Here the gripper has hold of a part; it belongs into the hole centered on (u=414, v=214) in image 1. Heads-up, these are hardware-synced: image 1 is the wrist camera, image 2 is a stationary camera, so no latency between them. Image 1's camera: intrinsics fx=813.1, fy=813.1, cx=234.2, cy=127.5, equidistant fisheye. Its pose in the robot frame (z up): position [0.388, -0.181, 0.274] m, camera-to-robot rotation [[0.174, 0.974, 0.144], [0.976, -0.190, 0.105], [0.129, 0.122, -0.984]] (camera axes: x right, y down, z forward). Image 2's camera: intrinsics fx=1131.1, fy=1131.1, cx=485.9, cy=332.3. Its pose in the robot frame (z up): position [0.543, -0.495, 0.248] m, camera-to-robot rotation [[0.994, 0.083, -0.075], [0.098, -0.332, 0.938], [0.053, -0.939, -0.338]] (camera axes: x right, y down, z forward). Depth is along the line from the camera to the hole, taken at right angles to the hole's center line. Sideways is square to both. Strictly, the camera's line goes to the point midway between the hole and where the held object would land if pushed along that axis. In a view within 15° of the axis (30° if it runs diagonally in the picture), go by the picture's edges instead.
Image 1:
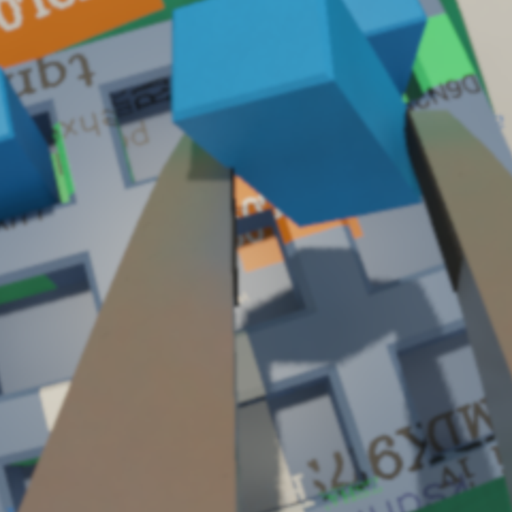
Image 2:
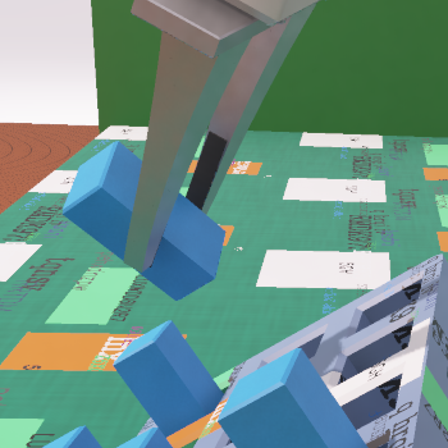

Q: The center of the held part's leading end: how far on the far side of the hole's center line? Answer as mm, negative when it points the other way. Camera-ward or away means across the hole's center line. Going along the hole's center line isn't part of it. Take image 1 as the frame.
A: -14
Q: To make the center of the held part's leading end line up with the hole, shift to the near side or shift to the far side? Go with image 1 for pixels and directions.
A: Far side
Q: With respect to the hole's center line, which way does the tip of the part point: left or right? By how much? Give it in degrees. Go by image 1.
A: Right, 22 degrees
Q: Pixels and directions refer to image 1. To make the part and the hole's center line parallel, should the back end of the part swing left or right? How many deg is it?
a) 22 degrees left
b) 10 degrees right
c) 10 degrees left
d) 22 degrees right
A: d
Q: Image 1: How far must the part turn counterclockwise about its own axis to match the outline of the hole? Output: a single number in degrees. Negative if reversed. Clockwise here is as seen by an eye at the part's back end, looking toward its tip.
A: 14
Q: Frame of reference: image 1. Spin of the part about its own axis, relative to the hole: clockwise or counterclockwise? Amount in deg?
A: Clockwise, 14 degrees
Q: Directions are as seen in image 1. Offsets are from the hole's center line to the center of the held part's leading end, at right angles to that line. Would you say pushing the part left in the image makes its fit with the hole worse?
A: Yes
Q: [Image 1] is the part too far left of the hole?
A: yes
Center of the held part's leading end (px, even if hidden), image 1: (356, 171)
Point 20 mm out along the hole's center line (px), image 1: (430, 184)
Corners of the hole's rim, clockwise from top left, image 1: (336, 184), (451, 148), (491, 244), (373, 285)
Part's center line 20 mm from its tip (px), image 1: (318, 125)
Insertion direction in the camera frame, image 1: [0.03, 0.42, 0.91]
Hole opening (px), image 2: (287, 357)
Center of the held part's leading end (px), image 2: (202, 267)
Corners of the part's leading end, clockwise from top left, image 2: (191, 256), (225, 235), (215, 278), (180, 299)
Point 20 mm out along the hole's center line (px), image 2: (256, 312)
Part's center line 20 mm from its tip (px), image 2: (157, 230)
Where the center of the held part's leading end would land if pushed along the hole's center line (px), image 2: (278, 378)
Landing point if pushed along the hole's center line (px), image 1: (335, 243)
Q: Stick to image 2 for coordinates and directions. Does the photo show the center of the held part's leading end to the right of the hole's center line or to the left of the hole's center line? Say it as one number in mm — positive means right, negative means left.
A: -6
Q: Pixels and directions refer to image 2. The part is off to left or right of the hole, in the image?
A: Left
